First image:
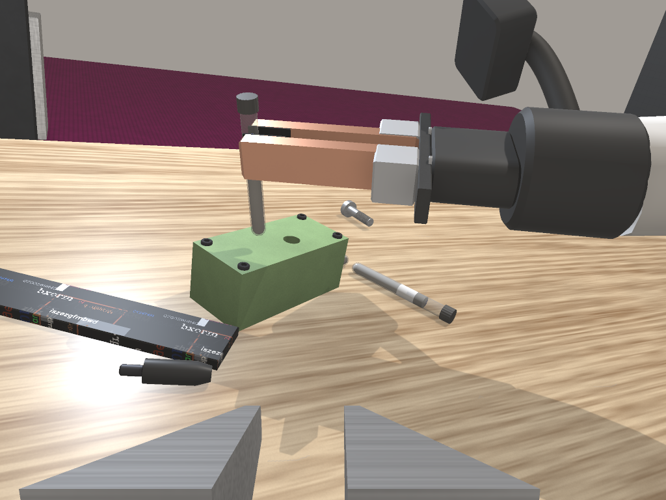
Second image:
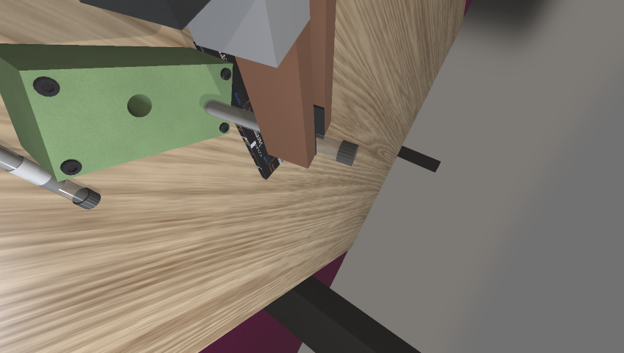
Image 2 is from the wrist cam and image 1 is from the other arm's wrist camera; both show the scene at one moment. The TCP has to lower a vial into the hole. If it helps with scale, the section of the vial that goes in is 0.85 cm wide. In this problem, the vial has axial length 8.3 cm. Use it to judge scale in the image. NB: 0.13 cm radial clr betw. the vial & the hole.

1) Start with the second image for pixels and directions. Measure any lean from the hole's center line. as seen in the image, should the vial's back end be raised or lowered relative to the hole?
it should be lowered.
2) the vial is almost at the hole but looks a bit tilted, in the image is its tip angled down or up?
its tip is angled down.
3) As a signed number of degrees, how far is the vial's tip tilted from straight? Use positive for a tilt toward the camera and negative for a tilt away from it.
+11.2°
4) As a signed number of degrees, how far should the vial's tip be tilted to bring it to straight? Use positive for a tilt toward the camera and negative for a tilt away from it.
-11.2°
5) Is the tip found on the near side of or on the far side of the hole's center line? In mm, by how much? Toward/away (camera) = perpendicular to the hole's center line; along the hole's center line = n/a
far side, 23.6 mm
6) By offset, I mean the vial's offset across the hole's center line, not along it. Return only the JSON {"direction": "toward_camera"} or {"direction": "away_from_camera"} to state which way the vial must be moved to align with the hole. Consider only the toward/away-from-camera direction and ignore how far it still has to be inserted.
{"direction": "toward_camera"}
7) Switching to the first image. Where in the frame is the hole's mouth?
[291, 239]
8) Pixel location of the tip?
[259, 234]
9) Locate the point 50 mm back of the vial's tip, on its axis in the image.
[252, 156]
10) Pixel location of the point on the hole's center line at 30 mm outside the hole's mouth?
[298, 195]
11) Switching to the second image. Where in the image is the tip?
[206, 105]
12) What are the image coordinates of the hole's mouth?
[139, 105]
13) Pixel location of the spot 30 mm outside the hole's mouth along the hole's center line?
[180, 129]
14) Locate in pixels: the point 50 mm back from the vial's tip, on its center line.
[291, 134]
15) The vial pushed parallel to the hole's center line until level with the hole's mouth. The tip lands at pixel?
[193, 99]
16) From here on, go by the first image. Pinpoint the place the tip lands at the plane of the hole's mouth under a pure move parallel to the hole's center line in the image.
[257, 249]
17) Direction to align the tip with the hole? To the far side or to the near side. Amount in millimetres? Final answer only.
far side, 20.0 mm
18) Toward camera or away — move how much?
20.0 mm away from the camera.
